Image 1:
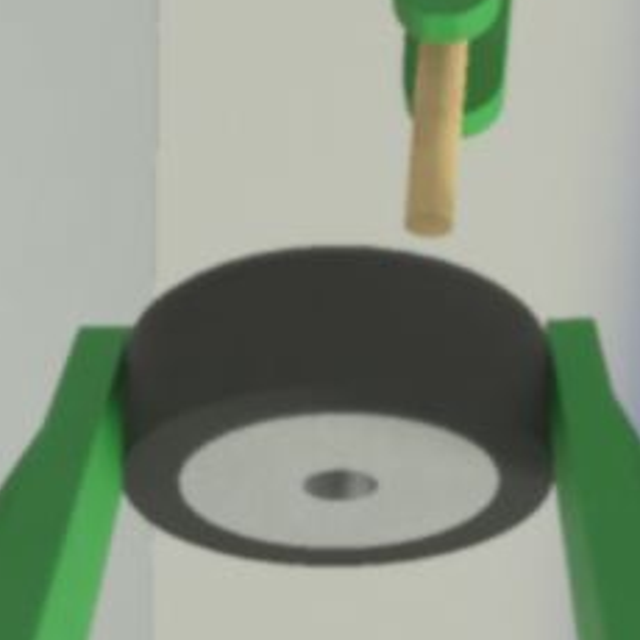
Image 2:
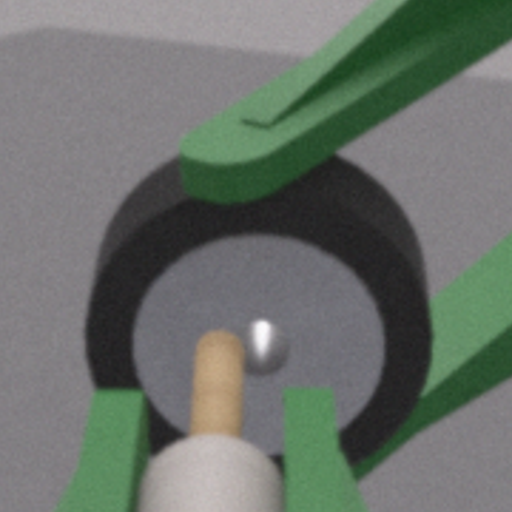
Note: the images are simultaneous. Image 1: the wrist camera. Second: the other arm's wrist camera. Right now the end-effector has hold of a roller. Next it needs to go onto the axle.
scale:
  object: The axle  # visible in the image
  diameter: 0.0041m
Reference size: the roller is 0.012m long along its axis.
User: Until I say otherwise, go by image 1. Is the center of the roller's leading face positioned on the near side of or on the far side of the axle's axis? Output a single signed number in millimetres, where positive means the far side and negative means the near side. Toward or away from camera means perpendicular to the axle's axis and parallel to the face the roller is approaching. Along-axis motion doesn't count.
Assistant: -2.4
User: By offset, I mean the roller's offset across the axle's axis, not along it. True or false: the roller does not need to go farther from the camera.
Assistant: False
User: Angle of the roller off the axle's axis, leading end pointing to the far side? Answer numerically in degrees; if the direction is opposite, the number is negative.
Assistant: 2
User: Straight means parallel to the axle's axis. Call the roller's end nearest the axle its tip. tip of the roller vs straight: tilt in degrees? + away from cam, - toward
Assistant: +2°
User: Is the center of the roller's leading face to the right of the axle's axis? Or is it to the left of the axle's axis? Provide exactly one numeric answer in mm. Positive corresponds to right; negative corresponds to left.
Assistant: -6.1
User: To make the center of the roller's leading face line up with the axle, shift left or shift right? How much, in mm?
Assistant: 6.1 mm right
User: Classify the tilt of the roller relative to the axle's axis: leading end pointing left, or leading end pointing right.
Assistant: left
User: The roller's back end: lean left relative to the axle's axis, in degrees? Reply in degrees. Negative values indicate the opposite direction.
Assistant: -5
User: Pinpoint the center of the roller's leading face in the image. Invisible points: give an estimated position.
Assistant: (340, 347)
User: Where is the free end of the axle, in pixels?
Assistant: (428, 225)
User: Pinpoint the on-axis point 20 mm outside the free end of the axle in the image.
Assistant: (410, 447)
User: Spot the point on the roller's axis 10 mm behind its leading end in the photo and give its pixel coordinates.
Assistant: (340, 464)
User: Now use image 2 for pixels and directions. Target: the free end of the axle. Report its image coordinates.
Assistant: (219, 352)
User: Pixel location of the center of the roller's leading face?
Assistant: (259, 349)
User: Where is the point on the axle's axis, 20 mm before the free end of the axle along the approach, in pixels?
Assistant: (224, 264)
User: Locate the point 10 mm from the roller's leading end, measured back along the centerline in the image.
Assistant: (261, 298)
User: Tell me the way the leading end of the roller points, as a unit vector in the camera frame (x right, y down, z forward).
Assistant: [0.03, 0.51, -0.86]
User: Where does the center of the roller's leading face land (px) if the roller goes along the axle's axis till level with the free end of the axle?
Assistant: (258, 412)
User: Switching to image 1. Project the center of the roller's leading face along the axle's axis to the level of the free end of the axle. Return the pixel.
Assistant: (355, 203)
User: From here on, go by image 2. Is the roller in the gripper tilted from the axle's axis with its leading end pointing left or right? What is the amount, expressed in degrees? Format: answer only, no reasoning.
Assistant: 1 deg left
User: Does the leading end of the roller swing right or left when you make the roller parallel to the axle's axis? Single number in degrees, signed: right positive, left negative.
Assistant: 1
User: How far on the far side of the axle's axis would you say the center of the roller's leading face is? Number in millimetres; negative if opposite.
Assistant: 5.6
